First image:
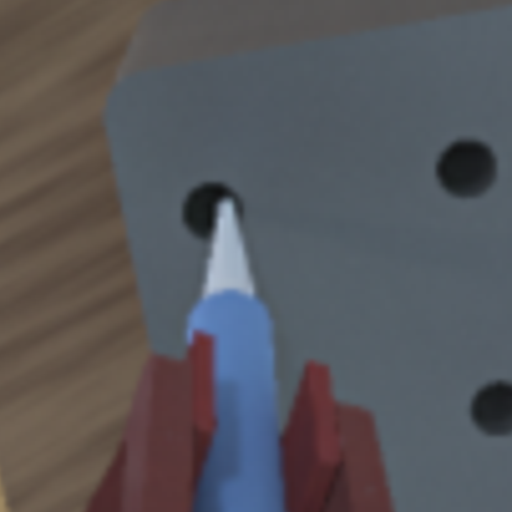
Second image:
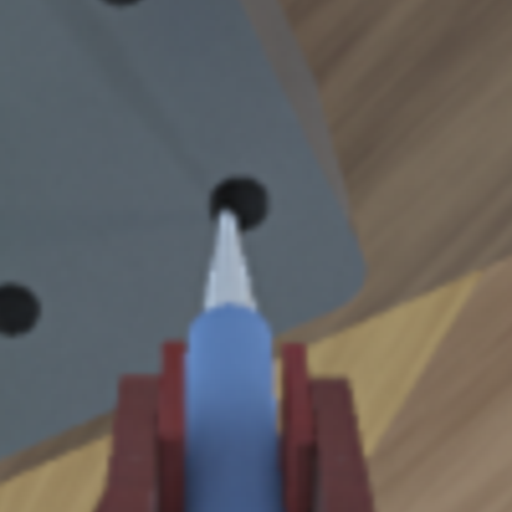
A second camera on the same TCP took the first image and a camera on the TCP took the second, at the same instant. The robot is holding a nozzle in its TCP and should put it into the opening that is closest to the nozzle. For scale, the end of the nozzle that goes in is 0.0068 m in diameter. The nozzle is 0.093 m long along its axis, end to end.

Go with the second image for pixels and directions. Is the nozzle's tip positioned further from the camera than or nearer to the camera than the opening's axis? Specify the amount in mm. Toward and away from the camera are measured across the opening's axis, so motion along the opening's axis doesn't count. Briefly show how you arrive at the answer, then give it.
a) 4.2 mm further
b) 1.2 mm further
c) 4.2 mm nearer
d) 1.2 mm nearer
The second image: leading end at (227, 216), opening at (239, 204)
The first image: leading end at (227, 205), opening at (212, 212)
Let g be the gap along the axis, d the offset away from the second image's camera, and s the offset to the right in the second image
s ≈ -1.8 mm
In the second image it looks 1.3 mm out along the axis: 0.4 g + 0.92 d + 0.01 s = 1.3
In the first image it looks -1.0 mm out along the axis: 0.24 g - 0.97 d - 0.03 s = -1.0
Solving: g = 0.5 mm, d = 1.2 mm
Final answer: b
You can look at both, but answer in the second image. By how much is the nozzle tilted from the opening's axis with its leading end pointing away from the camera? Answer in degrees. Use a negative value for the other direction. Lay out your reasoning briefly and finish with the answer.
Leading end at (227, 216)
50 mm back along its center line: (230, 373)
If it were straight, that would be at (253, 407)
The difference has a component of 35.9 px nearer to the camera
At about 8.27 px/mm, that's 35.9 / 8.27 = 4.3 mm
Its rear end leans asin(4.3 / 50) = 5° that way, so its leading end points further from the camera
Final answer: +5
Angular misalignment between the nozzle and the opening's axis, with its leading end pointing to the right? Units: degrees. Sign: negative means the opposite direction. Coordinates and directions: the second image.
+2
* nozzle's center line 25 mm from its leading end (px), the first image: (228, 274)
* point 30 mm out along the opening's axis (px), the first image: (206, 274)
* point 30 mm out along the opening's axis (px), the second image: (255, 308)
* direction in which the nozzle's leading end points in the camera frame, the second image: [-0.02, -0.45, 0.89]
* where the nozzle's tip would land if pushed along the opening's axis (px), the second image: (226, 214)
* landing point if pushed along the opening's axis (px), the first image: (227, 205)
